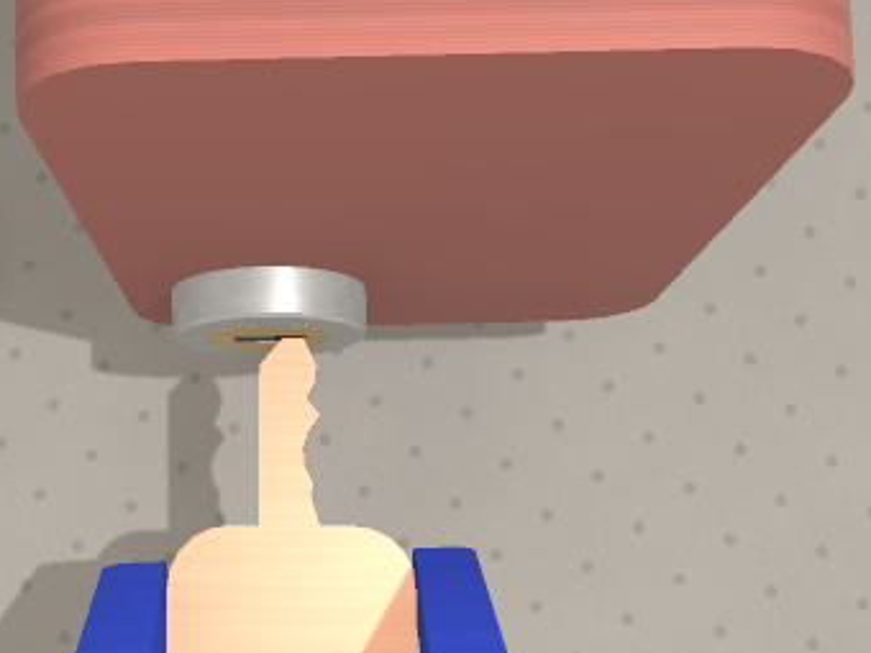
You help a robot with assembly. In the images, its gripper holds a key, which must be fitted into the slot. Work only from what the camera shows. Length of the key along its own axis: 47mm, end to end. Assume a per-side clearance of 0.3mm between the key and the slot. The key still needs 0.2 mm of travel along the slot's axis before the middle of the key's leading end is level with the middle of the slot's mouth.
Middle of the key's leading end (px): (293, 339)
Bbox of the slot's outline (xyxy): [233, 334, 305, 341]
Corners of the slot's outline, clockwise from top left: (233, 336), (305, 334), (305, 340), (234, 341)
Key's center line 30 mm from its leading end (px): (291, 613)
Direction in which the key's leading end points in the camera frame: [0.01, -1.00, 0.03]
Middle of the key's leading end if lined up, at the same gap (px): (269, 340)
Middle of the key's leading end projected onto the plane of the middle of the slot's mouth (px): (293, 337)
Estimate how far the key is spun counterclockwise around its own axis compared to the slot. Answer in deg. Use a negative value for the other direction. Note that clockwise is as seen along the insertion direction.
0
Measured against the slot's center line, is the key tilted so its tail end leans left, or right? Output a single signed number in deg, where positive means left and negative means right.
2
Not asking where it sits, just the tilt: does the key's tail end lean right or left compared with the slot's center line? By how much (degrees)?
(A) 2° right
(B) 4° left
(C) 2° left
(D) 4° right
C
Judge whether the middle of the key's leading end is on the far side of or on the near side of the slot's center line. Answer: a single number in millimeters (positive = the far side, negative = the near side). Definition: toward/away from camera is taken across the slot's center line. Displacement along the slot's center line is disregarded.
0
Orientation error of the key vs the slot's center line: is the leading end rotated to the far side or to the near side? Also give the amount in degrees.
Near side, 3°
